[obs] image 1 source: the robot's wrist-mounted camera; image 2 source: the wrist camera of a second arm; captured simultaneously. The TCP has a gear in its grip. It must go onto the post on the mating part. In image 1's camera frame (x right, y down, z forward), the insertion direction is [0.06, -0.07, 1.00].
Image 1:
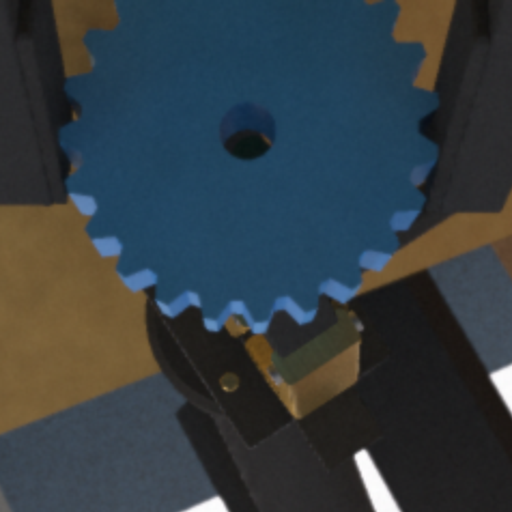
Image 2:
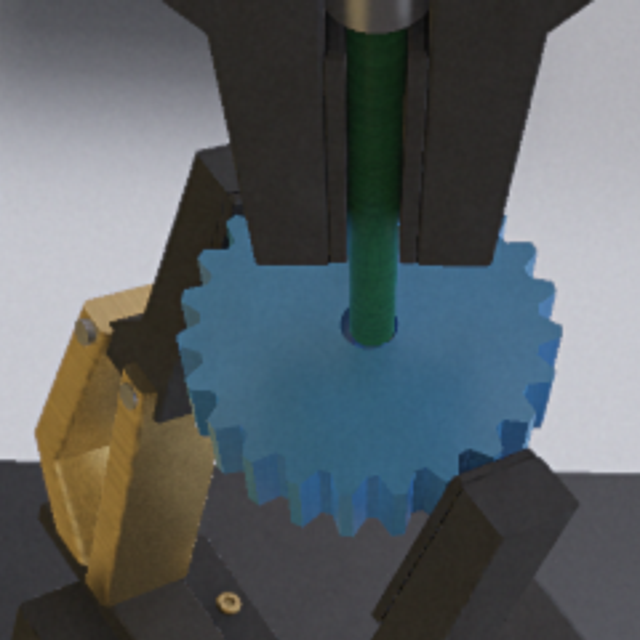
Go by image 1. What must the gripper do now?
Shift the gear 0.8 mm to the right. Then push it straight on.
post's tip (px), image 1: [252, 156]
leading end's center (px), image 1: [247, 156]
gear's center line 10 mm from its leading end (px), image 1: [247, 136]
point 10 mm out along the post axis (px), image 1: [253, 136]
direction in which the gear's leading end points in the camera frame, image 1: [0.06, -0.07, 1.00]
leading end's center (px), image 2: [369, 324]
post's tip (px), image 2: [372, 327]
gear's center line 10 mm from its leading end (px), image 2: [368, 364]
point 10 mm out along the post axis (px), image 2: [371, 367]
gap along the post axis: 0.2 mm
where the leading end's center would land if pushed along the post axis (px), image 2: [369, 323]
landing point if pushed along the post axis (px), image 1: [247, 156]

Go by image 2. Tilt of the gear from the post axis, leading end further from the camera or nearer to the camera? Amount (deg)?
0°
